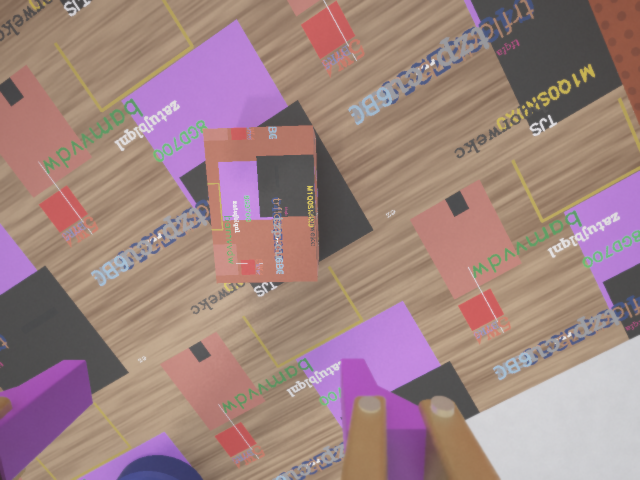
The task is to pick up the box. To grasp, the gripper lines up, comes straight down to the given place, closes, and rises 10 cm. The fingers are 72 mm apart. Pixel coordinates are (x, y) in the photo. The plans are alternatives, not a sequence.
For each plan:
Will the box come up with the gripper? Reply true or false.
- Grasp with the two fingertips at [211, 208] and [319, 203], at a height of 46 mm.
true
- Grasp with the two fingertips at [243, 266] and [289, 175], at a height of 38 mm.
false
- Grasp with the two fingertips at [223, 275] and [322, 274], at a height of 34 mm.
true
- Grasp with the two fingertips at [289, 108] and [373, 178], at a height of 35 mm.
false
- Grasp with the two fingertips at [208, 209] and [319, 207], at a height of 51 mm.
true
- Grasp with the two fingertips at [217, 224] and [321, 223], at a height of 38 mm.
true
